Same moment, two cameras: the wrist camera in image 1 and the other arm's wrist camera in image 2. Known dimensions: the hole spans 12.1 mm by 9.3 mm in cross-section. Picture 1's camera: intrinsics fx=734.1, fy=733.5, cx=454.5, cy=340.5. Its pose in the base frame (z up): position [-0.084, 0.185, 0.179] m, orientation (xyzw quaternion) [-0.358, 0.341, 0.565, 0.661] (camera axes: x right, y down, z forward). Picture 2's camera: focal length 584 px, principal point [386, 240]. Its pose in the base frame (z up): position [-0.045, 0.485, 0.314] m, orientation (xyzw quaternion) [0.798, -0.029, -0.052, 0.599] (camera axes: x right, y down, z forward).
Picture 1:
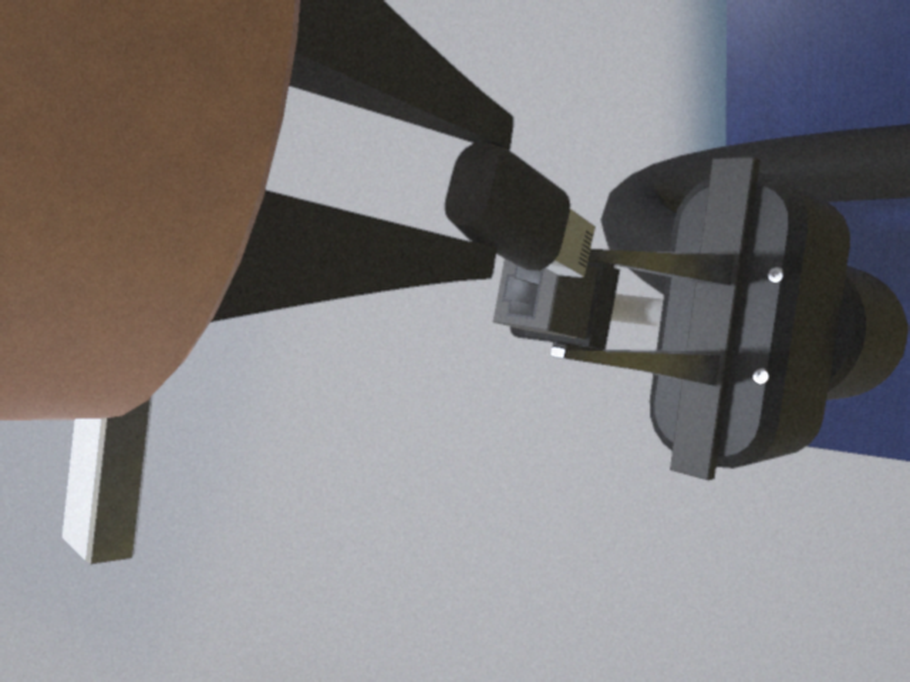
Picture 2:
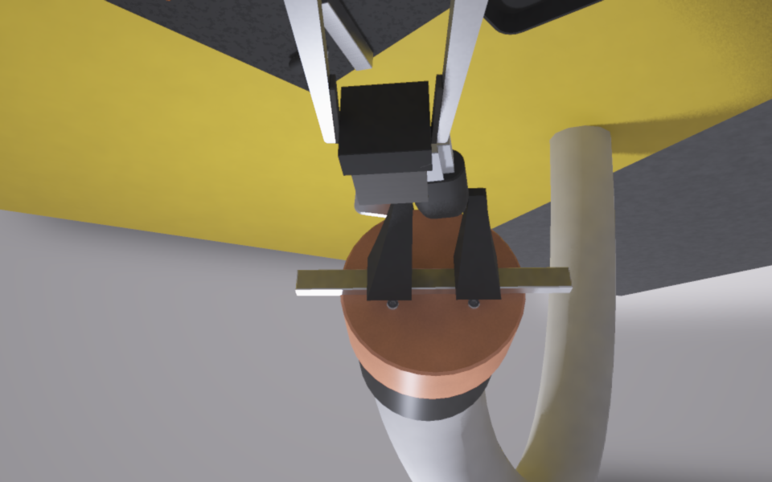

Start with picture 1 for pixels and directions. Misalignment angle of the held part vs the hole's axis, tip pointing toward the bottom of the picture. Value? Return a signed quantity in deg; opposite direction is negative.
+6

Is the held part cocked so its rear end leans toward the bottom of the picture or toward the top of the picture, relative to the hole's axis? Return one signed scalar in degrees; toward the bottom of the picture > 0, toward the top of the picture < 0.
-6

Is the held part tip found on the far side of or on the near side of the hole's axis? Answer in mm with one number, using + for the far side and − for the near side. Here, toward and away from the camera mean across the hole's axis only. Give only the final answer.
-12.5

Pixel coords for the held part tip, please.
[577, 251]

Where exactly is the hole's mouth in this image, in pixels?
[525, 289]

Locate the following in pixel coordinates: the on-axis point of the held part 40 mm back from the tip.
[472, 184]

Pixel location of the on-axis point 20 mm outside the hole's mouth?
[471, 274]

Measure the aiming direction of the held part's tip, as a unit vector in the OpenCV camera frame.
[0.60, 0.21, 0.77]

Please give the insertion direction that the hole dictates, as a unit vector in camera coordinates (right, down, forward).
[0.66, 0.12, 0.74]

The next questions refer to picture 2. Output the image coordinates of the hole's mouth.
[393, 176]

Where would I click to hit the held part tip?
[428, 137]

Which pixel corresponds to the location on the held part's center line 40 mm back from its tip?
[443, 204]

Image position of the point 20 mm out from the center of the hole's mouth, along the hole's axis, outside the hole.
[399, 215]

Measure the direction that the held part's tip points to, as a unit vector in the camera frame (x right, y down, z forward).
[-0.19, -0.41, -0.89]

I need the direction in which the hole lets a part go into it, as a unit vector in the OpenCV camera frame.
[-0.10, -0.47, -0.88]

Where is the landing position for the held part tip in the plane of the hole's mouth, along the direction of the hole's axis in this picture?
[427, 130]

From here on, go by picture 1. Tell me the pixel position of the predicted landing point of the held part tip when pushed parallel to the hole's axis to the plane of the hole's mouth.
[584, 253]

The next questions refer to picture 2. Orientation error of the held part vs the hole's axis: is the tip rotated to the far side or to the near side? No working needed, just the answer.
near side

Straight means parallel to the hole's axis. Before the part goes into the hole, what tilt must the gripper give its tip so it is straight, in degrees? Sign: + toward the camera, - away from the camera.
-3°
